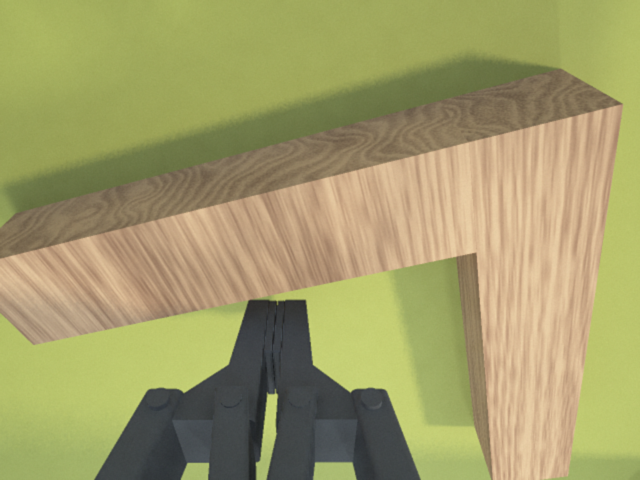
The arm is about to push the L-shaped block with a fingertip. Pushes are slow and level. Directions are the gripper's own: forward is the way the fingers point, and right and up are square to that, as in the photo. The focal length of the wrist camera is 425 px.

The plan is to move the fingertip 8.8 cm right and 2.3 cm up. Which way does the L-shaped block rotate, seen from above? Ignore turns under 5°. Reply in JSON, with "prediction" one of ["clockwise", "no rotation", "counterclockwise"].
{"prediction": "no rotation"}

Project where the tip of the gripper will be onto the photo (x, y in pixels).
(618, 261)
